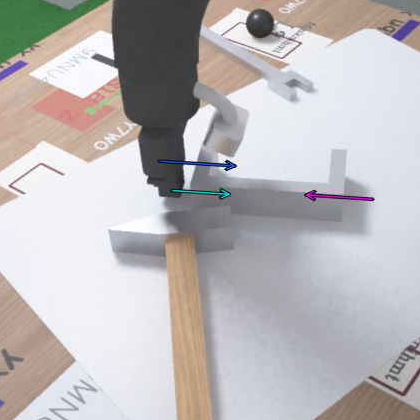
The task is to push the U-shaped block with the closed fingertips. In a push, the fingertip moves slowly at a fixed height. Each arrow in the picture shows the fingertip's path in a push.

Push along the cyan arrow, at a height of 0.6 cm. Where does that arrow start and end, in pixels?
From (172, 190) to (229, 194)

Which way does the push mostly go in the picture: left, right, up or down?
right

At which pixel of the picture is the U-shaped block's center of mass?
(268, 188)

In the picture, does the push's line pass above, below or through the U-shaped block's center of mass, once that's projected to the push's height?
Through it

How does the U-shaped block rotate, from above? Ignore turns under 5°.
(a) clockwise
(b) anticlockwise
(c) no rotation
c
